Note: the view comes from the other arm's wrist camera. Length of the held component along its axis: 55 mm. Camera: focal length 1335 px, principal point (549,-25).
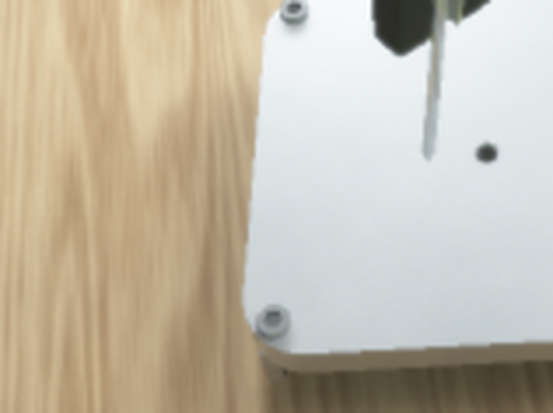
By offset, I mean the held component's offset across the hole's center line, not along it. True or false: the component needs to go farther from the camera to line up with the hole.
True
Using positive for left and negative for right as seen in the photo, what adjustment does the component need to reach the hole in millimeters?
-10 mm
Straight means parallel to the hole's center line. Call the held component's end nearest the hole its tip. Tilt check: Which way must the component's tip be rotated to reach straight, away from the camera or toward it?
The tip must be rotated 4° away from the camera.
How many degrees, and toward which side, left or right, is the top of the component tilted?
6 degrees, right
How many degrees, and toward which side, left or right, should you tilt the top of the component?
6 degrees, left
